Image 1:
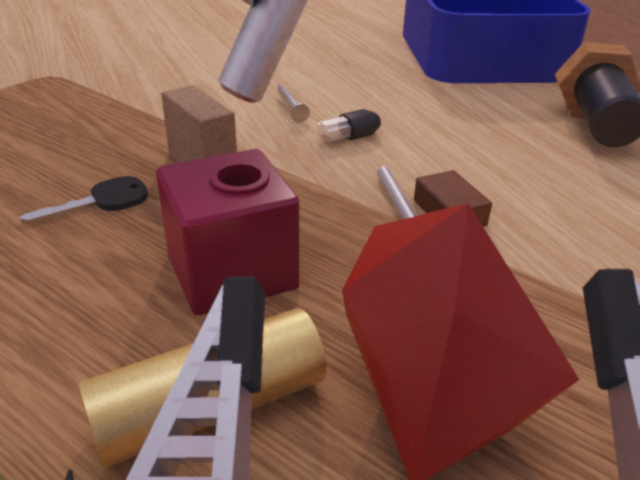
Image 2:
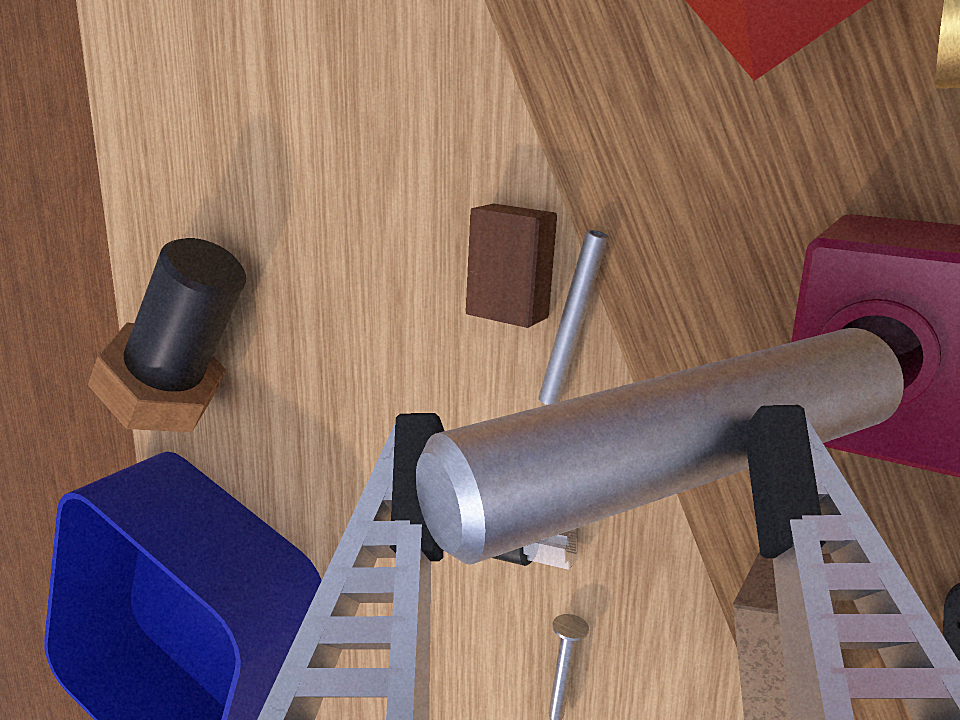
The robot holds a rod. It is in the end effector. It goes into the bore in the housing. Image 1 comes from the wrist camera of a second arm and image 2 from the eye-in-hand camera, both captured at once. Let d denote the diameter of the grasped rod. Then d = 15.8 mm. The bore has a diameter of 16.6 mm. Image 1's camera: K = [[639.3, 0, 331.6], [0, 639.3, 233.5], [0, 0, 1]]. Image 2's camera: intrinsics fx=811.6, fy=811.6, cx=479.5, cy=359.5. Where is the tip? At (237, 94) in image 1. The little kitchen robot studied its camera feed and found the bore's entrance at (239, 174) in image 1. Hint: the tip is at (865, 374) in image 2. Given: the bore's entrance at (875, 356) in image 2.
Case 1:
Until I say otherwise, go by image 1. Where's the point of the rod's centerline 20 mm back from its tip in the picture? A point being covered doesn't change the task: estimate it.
(262, 39)
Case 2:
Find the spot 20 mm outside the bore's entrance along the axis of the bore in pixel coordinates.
(236, 126)
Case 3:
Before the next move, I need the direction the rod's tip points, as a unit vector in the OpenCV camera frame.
[-0.45, 0.85, 0.28]
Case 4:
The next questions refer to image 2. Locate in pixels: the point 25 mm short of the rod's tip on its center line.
(752, 408)
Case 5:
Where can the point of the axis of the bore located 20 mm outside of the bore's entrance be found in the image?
(862, 385)
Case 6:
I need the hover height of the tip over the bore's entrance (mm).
34.6 mm
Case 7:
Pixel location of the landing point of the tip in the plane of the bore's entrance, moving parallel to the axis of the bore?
(887, 324)
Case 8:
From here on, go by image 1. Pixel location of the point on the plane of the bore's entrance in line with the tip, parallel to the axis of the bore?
(242, 183)
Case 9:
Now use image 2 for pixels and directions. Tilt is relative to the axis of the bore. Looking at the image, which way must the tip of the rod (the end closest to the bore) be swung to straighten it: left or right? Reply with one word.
left
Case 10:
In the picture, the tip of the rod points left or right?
right
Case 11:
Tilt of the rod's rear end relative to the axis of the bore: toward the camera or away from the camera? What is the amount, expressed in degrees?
Away, 9.8°
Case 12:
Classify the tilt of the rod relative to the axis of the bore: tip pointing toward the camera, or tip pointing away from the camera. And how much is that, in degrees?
Toward, 9.8°
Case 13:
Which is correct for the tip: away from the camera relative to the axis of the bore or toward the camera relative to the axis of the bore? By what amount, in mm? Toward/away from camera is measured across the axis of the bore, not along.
Toward, 6.7 mm
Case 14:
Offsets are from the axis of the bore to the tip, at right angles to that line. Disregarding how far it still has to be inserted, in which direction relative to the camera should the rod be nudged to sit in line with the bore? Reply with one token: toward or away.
away
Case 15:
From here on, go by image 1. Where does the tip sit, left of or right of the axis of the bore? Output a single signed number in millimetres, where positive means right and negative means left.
+1.0
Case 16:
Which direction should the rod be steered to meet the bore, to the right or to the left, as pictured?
It should be steered to the left.
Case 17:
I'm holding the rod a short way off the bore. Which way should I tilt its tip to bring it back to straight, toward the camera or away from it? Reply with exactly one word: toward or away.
away
